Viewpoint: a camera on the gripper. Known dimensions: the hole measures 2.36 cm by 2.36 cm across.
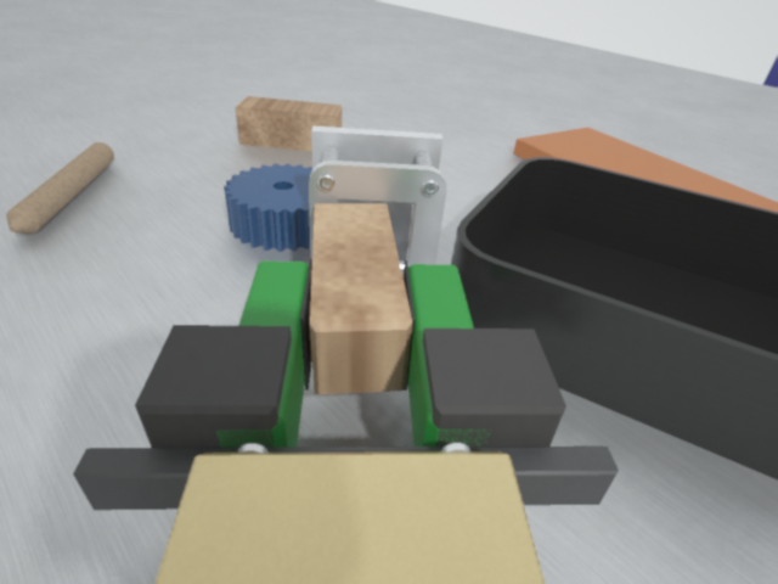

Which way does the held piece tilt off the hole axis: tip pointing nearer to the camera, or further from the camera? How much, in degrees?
0 deg

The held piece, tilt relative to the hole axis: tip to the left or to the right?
Left

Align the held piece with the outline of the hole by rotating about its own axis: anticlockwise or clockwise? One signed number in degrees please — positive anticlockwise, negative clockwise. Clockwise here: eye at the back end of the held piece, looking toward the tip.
-1

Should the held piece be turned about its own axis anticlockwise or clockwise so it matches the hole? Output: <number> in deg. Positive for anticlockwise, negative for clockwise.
-1

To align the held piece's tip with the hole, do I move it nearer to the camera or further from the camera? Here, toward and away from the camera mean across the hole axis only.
Further
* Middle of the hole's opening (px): (374, 235)
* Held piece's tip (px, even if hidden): (350, 233)
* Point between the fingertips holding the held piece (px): (358, 294)
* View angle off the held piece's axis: 30 deg
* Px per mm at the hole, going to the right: 3.0

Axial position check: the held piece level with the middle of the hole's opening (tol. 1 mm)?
Yes
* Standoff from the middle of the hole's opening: 0.8 mm
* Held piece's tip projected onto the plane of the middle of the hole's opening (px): (350, 231)
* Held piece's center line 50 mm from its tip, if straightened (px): (346, 335)
